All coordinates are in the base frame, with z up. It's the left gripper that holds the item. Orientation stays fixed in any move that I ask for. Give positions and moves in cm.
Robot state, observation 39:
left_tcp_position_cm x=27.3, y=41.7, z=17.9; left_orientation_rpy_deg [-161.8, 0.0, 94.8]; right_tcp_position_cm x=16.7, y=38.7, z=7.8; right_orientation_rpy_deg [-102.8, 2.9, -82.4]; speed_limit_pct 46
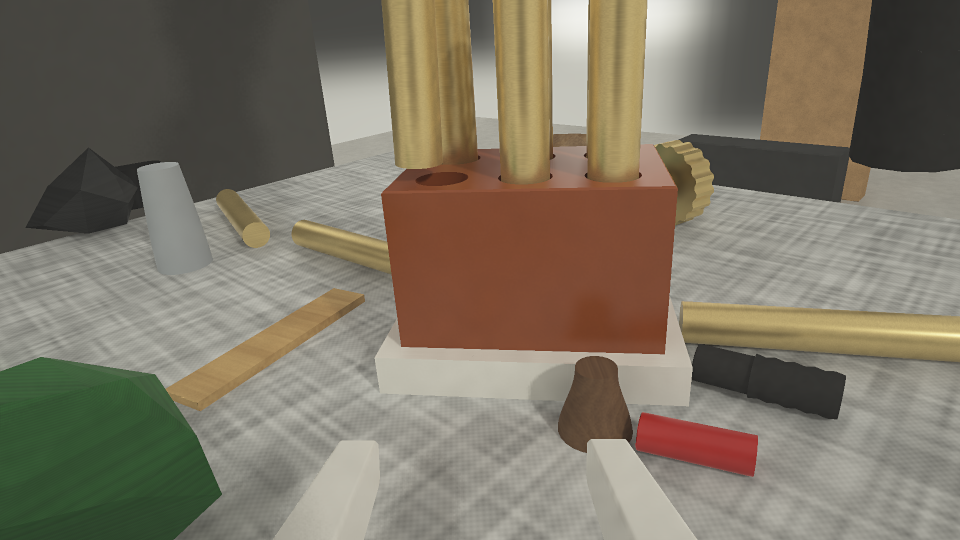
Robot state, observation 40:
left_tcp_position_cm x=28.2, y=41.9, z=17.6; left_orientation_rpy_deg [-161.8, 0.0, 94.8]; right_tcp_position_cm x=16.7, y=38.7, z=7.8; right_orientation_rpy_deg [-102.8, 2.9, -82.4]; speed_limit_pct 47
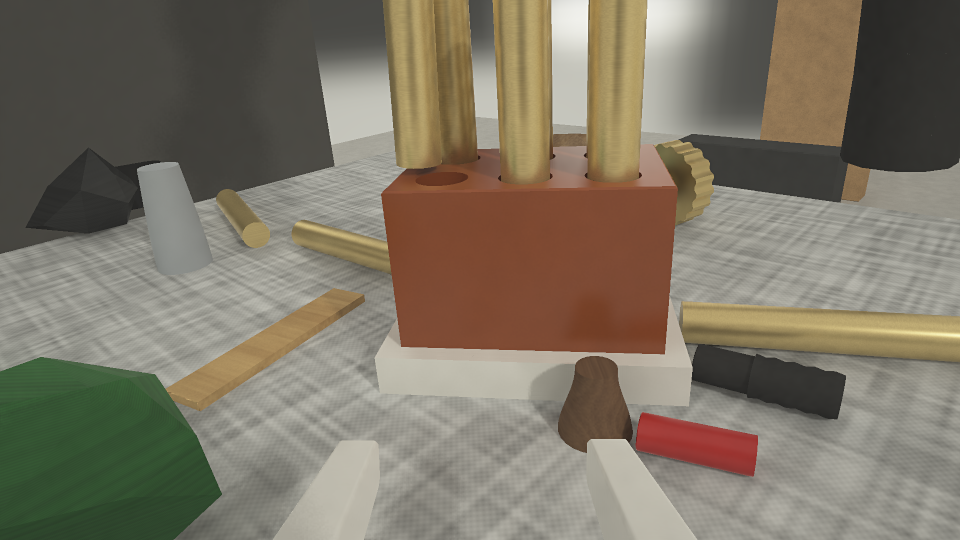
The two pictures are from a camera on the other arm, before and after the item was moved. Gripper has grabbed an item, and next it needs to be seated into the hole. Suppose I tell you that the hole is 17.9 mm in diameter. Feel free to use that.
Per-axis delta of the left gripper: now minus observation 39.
x=0.9, y=0.2, z=-0.3
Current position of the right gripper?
x=16.7, y=38.7, z=7.8
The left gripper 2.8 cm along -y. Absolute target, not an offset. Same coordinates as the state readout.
x=28.2, y=39.1, z=17.6
